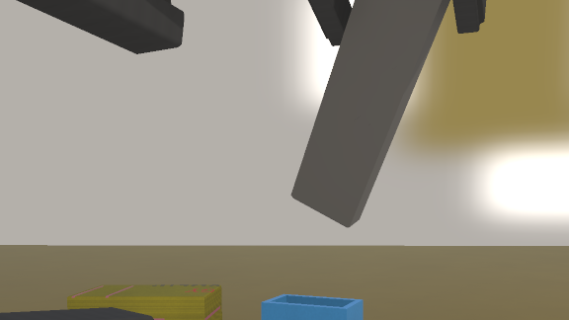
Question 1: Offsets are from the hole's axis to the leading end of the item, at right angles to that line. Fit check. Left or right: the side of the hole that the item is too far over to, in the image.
Right

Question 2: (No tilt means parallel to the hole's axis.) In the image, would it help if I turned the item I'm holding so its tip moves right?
Yes

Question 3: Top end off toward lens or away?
toward

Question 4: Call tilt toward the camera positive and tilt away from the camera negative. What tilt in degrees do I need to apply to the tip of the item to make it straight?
+26°

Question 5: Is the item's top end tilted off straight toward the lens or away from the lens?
Toward the lens, 26 degrees.

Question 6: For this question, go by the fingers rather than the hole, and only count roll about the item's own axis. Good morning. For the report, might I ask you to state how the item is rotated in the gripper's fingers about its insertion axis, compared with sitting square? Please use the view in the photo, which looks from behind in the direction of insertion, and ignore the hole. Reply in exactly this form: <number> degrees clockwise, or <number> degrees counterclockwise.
4 degrees clockwise
